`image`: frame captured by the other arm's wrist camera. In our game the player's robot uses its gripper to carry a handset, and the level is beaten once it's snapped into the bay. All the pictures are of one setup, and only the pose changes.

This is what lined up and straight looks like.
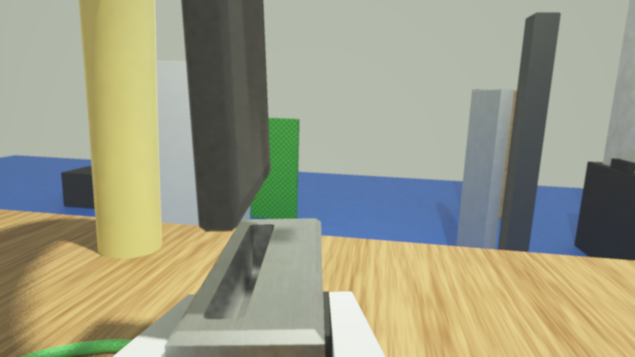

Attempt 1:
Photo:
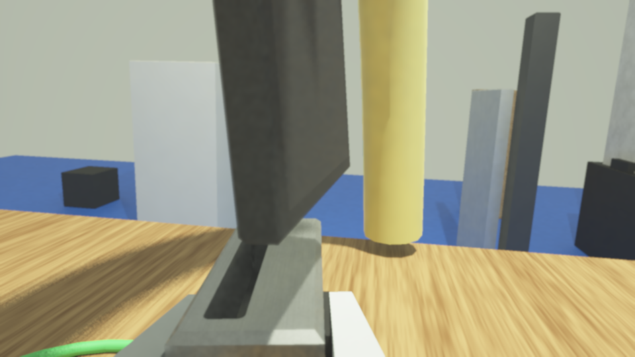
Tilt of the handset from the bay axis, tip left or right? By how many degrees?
Right, 3°
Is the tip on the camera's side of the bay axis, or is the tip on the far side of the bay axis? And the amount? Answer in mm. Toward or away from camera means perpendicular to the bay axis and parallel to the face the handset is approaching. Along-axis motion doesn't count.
Camera's side, 21.2 mm
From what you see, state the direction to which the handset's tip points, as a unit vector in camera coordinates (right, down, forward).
[0.07, 0.98, 0.19]

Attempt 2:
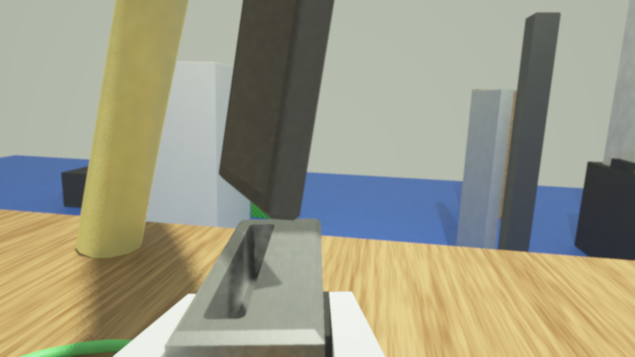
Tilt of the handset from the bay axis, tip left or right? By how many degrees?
Left, 11°
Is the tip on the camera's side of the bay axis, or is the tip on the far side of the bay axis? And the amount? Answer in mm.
Far side, 9.6 mm
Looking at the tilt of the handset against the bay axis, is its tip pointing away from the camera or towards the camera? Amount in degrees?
Towards, 4°
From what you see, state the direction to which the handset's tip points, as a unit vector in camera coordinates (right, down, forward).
[-0.16, 0.98, 0.10]

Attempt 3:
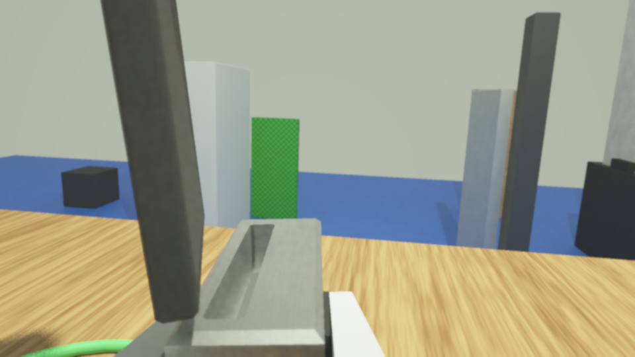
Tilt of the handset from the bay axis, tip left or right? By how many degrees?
Right, 3°
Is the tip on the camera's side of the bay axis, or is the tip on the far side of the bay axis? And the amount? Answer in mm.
Camera's side, 7.7 mm
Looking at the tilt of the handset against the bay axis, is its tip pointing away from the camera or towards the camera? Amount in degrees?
Away, 1°
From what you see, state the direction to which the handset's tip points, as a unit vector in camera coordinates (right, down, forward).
[0.07, 0.97, 0.22]

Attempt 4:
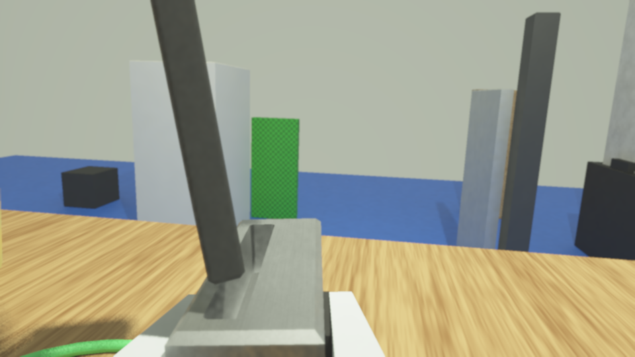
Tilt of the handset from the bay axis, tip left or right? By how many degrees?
Right, 7°
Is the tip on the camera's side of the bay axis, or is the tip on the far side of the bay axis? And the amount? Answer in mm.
Far side, 2.4 mm
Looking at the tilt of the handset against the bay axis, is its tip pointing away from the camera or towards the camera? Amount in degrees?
Towards, 3°
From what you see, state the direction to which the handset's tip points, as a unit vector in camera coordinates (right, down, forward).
[0.15, 0.97, 0.17]

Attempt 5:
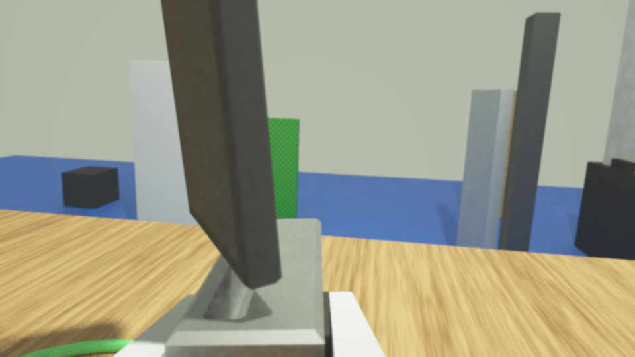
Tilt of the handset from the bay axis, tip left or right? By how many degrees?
Right, 3°
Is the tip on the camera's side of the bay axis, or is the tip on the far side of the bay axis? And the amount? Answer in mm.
Camera's side, 3.8 mm
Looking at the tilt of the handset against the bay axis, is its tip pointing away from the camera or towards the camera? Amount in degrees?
Away, 1°
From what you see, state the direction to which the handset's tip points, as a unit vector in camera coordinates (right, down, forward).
[0.07, 0.97, 0.22]

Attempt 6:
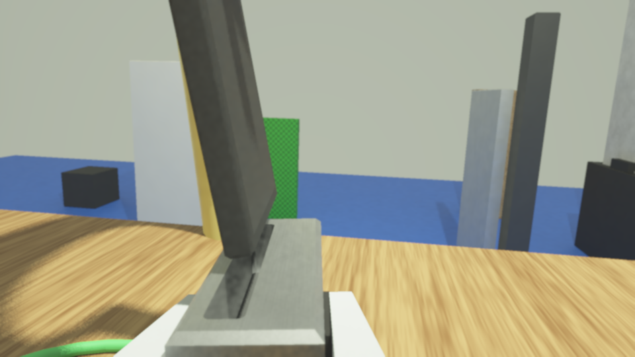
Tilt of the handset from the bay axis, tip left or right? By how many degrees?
Right, 8°
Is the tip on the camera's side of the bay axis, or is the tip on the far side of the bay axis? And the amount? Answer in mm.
Far side, 22.0 mm
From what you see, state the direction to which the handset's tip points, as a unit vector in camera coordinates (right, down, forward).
[0.16, 0.97, 0.19]

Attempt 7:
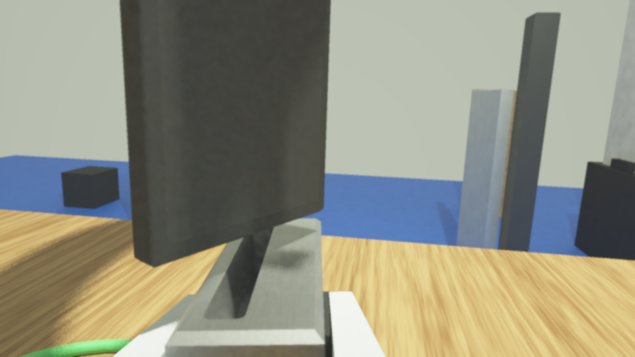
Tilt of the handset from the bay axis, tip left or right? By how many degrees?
Left, 3°
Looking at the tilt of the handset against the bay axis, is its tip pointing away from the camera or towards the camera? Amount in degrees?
Away, 1°
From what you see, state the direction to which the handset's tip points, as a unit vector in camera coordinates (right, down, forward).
[-0.03, 0.98, 0.19]
